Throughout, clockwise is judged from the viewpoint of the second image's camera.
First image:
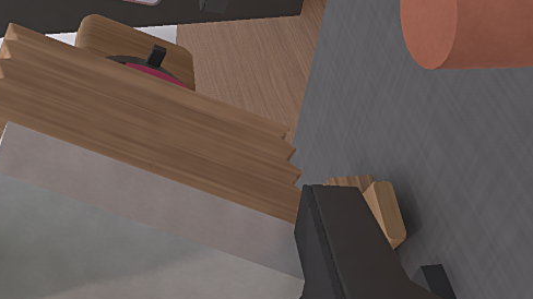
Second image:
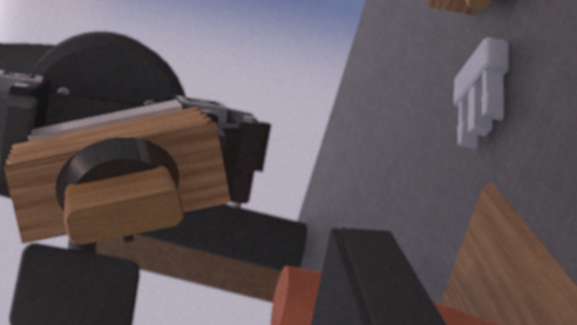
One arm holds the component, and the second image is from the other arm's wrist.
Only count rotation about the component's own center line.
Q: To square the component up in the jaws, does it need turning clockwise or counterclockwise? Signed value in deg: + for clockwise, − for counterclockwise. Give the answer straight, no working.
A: 20
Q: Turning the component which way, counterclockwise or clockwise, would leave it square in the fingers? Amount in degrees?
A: Clockwise, 20°
